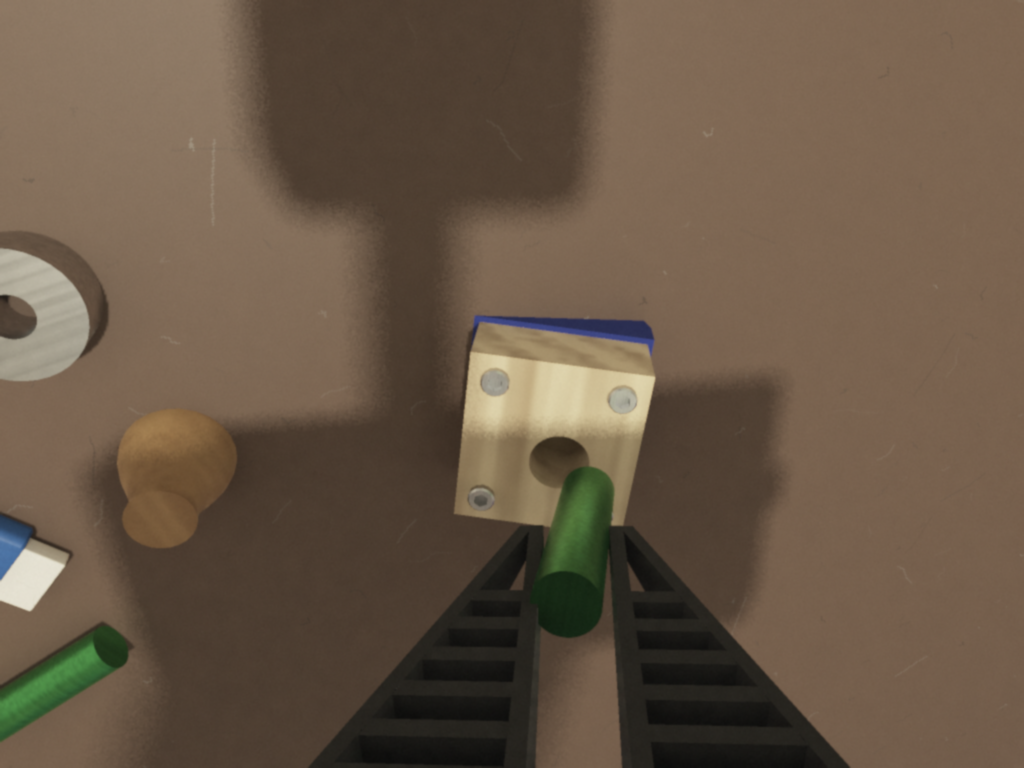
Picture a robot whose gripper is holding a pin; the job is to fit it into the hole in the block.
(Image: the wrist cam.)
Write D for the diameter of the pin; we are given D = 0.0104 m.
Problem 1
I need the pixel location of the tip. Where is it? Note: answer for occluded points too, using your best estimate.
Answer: [588, 491]

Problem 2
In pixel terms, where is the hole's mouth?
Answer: [559, 462]

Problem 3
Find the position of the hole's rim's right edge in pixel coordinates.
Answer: [589, 462]

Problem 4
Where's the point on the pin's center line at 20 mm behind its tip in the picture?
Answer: [580, 532]

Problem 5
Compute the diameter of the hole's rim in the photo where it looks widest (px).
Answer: 61

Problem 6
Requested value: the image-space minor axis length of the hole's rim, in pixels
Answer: 52

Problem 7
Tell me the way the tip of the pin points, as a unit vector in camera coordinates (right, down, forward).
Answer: [0.16, -0.22, 0.96]

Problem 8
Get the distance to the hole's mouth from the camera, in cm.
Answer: 16.2 cm

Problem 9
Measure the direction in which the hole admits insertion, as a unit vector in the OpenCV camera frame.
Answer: [0.06, -0.42, 0.90]

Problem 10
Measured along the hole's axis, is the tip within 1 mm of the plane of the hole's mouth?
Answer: No

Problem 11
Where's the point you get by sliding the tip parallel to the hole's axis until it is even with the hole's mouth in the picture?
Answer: [587, 469]

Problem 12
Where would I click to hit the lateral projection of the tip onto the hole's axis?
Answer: [558, 483]

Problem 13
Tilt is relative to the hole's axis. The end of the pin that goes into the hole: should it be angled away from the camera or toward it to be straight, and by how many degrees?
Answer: Toward the camera, 12°

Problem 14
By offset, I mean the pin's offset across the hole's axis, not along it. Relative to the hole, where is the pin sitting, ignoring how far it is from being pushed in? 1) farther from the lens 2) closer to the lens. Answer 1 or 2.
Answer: 1
